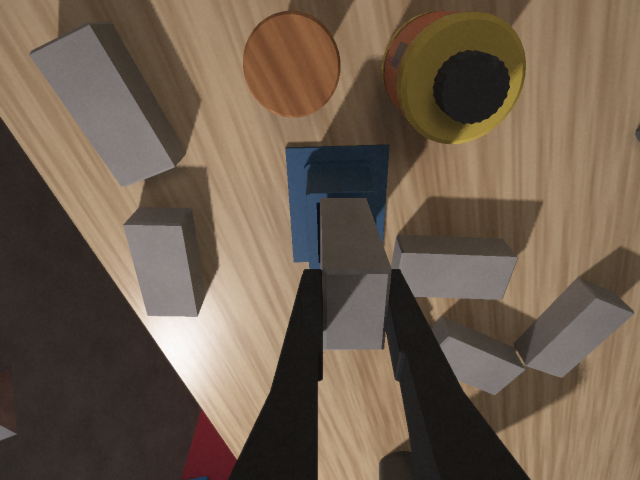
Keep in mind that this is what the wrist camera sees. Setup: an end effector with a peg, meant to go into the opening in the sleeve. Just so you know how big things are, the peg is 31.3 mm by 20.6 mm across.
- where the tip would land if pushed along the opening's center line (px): [341, 224]

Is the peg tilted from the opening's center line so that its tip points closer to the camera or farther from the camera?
farther

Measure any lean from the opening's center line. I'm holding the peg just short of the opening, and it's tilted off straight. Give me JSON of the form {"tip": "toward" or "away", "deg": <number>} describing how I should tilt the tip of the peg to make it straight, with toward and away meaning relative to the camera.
{"tip": "toward", "deg": 5}
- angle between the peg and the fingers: 9°
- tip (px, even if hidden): [342, 228]

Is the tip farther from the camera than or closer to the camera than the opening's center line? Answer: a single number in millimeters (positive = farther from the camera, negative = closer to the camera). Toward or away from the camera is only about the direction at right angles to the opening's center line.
-5.1

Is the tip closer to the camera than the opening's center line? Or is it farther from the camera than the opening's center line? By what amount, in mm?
closer, 5.1 mm
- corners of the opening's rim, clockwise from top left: [316, 202], [367, 201], [364, 262], [318, 263]
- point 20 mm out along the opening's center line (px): [344, 256]

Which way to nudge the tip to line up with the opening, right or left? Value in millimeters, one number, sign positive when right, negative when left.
-0.6
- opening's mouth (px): [341, 233]
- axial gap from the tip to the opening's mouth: 3.9 mm
